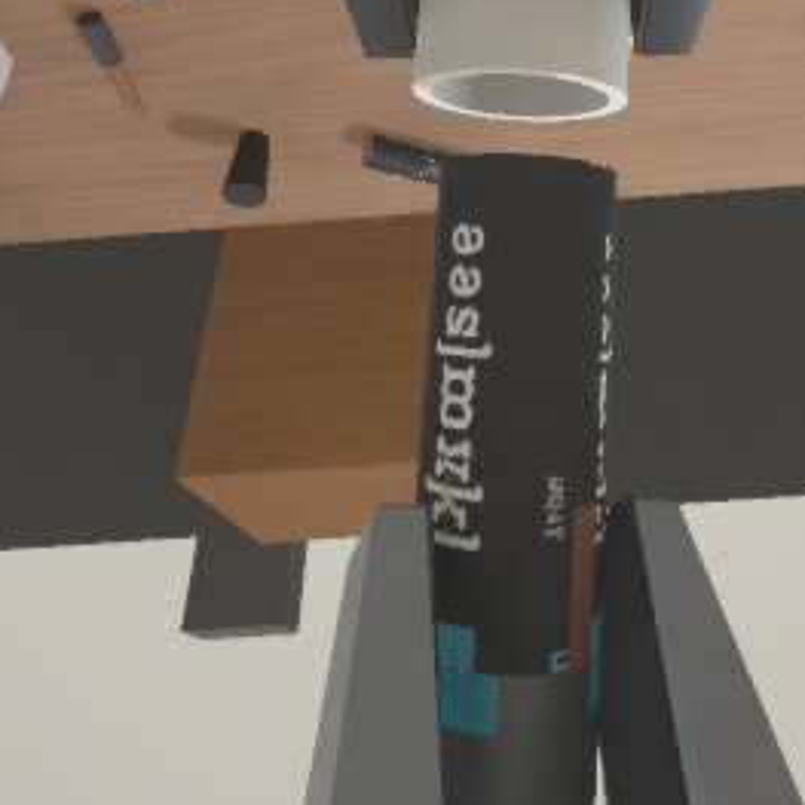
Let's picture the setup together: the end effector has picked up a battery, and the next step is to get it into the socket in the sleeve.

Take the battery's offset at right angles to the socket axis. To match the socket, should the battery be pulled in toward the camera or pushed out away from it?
Pushed out
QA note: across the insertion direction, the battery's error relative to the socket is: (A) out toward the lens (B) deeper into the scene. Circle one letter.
A
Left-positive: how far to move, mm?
1.6 mm
